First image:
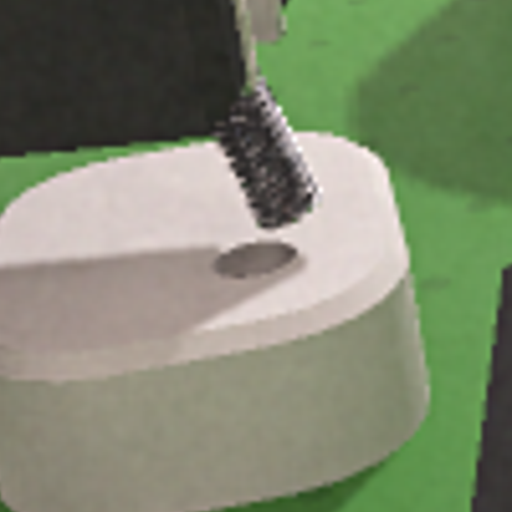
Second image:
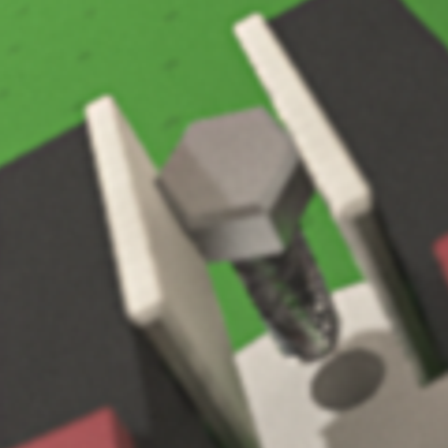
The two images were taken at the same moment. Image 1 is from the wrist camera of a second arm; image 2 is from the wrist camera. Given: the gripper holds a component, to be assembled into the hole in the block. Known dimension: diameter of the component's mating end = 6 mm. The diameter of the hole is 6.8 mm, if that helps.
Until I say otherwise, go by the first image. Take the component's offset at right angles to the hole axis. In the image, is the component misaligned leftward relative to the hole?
No
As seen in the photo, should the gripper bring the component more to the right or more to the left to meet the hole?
It should bring it more to the left.
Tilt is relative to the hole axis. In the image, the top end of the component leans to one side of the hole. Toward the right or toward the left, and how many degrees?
Toward the left, 15°
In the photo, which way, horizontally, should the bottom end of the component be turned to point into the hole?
Left
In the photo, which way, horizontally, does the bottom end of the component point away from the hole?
Right
